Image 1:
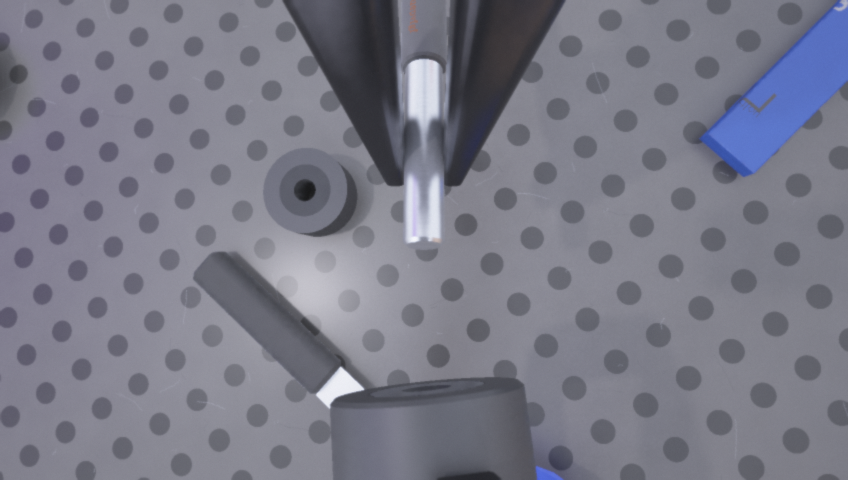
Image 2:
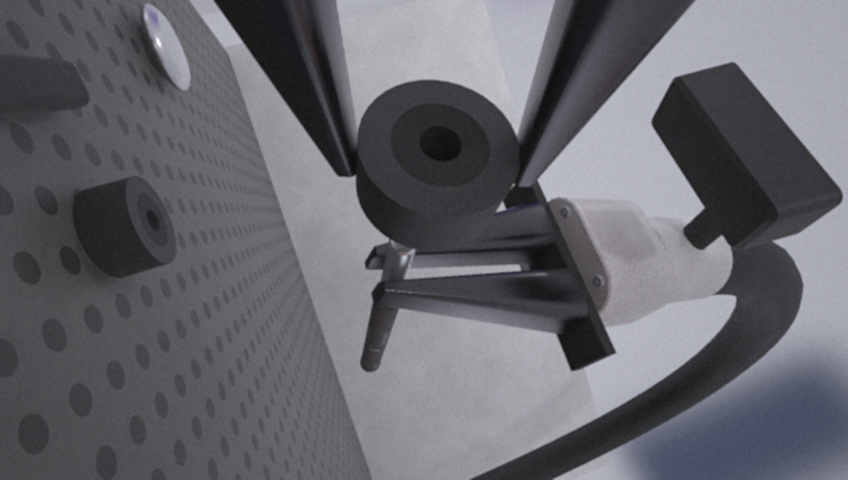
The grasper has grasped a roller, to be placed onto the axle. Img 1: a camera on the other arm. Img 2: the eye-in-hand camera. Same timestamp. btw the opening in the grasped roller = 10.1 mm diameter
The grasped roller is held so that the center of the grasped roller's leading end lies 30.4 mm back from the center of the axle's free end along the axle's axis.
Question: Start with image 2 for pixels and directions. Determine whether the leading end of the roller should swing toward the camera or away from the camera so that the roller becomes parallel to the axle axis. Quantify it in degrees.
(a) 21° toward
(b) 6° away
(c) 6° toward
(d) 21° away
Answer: c

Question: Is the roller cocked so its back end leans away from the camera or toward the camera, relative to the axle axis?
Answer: toward

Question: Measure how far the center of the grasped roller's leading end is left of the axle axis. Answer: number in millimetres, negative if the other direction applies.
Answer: -2

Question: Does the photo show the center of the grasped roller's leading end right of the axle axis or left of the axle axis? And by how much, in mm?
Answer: right, 2 mm

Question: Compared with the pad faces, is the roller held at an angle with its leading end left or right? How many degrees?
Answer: left, 8°

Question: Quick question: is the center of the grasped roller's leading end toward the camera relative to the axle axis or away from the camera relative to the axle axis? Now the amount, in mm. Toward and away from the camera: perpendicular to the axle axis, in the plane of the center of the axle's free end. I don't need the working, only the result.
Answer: away, 1 mm
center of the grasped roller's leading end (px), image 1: (426, 388)
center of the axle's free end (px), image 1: (423, 245)
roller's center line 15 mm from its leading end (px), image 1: (434, 469)
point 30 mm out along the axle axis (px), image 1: (423, 385)
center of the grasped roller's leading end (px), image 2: (427, 187)
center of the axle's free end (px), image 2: (403, 242)
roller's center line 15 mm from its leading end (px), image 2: (437, 155)
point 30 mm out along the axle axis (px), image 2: (418, 187)
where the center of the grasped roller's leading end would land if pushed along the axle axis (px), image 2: (410, 242)
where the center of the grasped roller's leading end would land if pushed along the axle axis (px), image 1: (426, 242)

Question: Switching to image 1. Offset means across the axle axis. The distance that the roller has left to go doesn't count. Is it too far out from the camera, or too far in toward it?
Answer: Too far in toward the camera, 2 mm.
